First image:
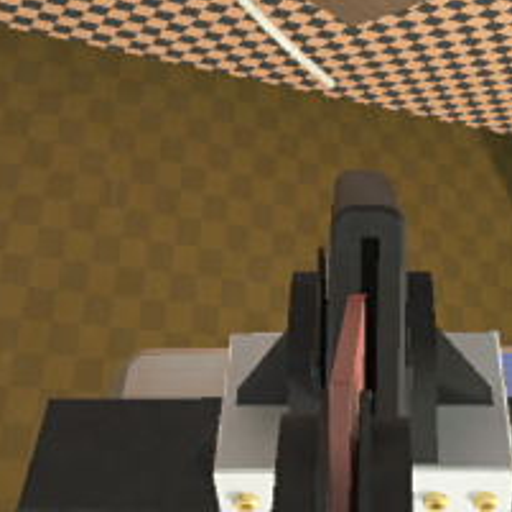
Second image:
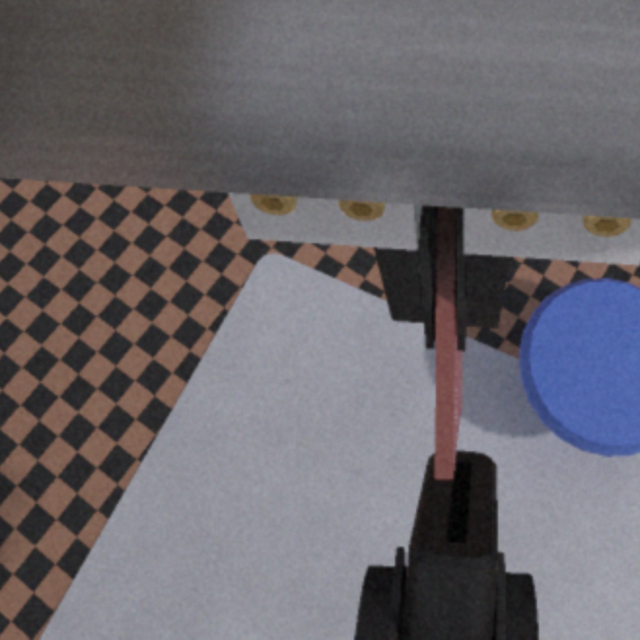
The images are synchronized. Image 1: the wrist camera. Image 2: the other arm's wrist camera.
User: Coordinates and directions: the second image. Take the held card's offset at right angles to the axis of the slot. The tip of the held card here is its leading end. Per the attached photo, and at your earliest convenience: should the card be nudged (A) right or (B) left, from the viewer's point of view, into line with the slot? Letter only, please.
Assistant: A
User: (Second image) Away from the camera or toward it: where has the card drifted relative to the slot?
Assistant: Toward it
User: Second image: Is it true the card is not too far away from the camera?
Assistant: Yes
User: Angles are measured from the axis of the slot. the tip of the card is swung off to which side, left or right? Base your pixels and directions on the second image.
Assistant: right
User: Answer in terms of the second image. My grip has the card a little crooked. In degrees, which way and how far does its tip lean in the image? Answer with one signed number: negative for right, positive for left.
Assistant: -4°
